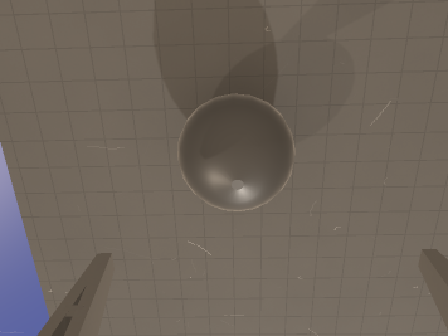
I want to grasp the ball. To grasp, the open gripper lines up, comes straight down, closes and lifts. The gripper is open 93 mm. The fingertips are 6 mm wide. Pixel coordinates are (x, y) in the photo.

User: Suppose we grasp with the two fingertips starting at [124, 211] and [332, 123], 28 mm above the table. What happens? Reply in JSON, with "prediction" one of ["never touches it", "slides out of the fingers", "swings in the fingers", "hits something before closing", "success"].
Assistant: {"prediction": "success"}
